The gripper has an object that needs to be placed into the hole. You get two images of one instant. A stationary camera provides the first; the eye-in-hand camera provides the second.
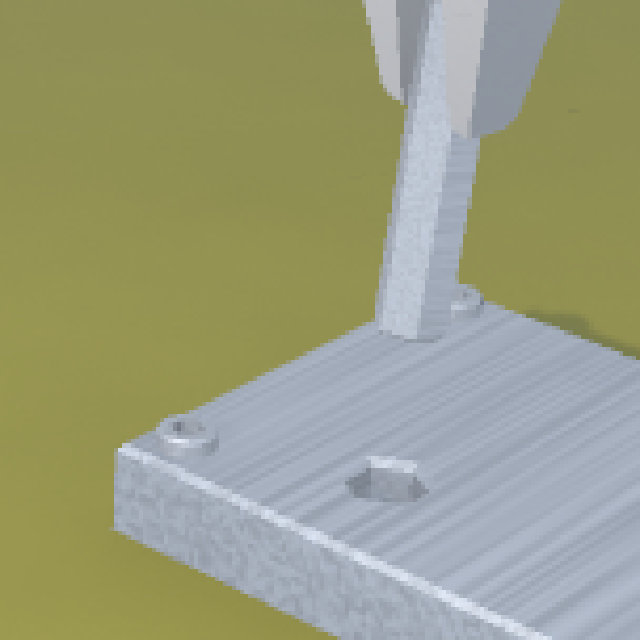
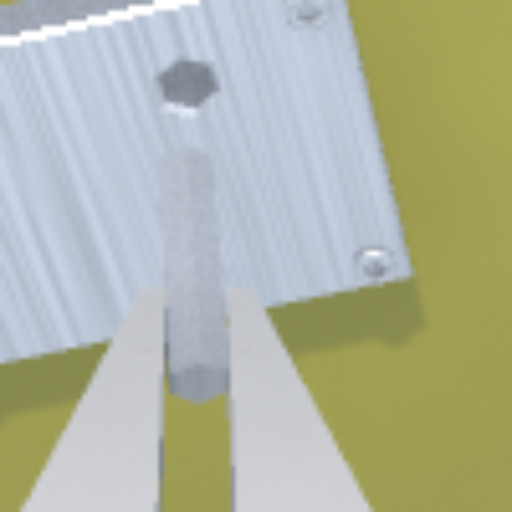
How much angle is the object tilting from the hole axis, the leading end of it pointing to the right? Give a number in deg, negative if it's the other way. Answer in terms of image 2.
-2
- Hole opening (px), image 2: [188, 87]
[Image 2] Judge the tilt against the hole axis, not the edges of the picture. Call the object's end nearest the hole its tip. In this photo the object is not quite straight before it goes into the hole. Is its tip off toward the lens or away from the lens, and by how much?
Toward the lens, 7°
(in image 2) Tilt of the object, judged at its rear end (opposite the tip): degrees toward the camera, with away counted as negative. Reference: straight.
-7°
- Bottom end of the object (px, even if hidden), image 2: [186, 165]
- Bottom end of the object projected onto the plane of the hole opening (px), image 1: [395, 479]
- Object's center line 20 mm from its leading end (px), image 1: [439, 148]
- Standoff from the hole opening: 18.0 mm
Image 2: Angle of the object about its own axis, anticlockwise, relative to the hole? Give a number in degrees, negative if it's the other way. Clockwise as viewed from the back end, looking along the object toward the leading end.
-15
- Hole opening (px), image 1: [388, 479]
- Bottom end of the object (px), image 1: [409, 330]
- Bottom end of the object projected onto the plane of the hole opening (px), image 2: [185, 91]
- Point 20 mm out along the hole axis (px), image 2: [189, 170]
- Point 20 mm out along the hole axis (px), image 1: [403, 312]
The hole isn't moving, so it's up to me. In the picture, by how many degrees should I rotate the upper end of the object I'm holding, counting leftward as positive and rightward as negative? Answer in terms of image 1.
4°
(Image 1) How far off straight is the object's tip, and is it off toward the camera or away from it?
6°, toward the camera
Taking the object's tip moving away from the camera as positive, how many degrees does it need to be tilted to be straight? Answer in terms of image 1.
6°
